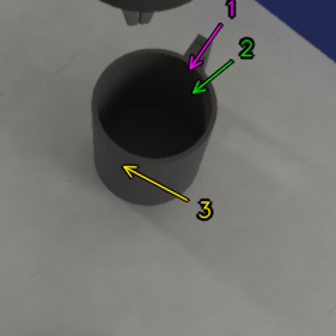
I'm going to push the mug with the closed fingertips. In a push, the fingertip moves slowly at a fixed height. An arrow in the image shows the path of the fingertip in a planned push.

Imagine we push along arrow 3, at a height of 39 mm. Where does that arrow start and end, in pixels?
From (187, 200) to (124, 166)

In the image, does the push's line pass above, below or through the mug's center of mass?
Below it

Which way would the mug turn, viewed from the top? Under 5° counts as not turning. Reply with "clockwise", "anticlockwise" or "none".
clockwise
